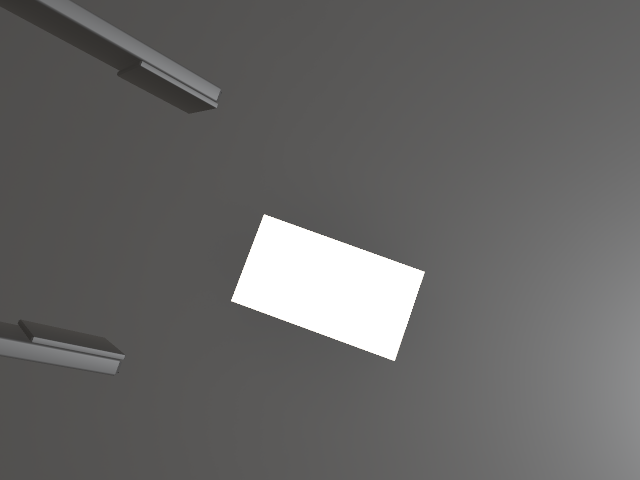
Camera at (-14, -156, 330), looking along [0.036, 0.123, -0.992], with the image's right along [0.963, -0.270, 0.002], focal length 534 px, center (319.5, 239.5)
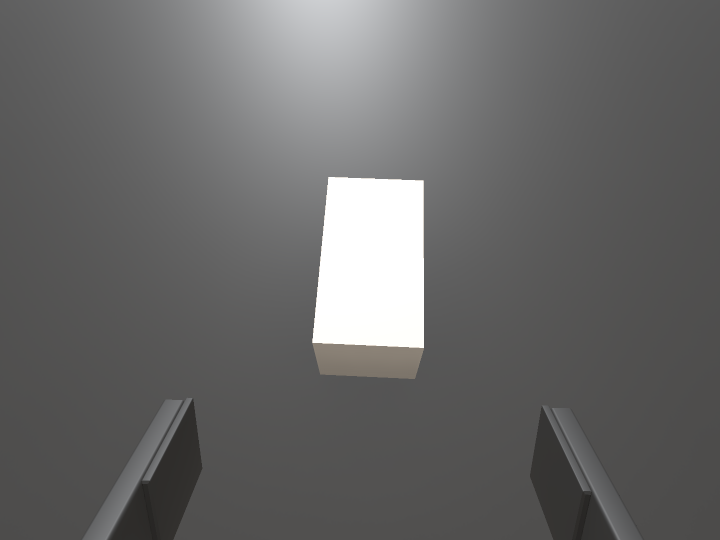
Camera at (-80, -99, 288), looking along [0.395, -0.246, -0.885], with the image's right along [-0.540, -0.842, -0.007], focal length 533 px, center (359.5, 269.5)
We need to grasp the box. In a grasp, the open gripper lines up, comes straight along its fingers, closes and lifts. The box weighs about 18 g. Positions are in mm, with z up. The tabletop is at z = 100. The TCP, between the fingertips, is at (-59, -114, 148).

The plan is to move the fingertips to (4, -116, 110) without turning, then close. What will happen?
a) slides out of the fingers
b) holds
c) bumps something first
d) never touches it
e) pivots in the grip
c

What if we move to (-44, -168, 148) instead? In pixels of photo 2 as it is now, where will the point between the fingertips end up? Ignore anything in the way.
(491, 288)

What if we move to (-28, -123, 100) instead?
(339, 371)

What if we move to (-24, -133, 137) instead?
(356, 309)

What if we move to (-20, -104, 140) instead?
(262, 343)

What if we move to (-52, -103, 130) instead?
(319, 448)
